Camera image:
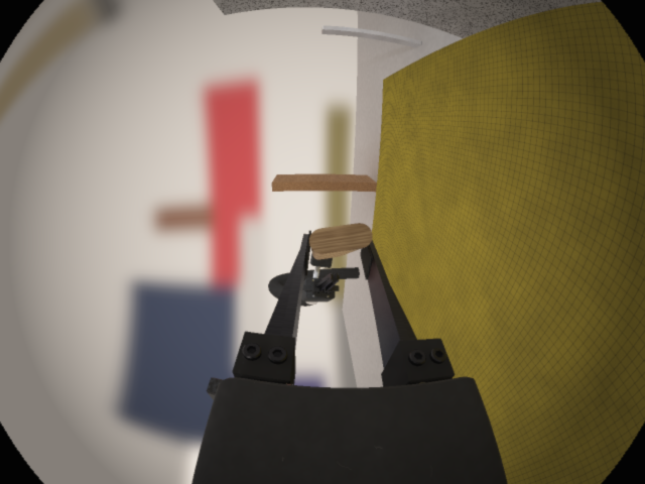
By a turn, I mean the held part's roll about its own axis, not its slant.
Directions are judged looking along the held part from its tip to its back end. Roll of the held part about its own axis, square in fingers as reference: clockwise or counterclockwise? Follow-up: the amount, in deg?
clockwise, 13 deg

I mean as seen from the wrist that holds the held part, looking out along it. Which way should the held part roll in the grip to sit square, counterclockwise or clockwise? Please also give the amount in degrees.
clockwise, 13 deg

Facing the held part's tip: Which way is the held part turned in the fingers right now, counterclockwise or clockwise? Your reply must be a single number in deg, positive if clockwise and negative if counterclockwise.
13

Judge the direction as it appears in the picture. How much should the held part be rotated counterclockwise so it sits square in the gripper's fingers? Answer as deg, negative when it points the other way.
-13
